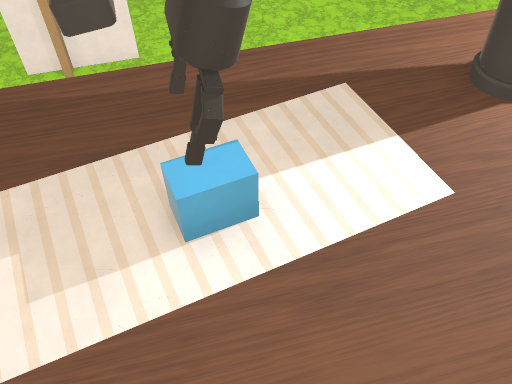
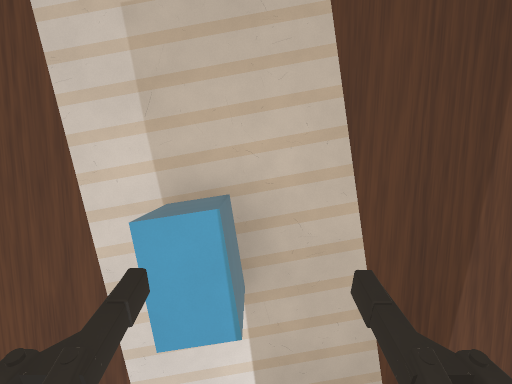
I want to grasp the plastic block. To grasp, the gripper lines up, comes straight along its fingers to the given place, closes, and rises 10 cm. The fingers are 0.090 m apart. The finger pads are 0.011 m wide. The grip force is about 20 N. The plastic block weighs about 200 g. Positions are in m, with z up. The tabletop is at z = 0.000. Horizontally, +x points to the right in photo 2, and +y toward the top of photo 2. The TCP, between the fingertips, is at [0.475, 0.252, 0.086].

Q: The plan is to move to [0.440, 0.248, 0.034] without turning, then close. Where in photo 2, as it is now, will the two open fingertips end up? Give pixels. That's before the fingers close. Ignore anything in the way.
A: [126, 249] and [267, 250]

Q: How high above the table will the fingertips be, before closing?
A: 0.034 m

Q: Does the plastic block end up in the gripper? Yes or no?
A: Yes
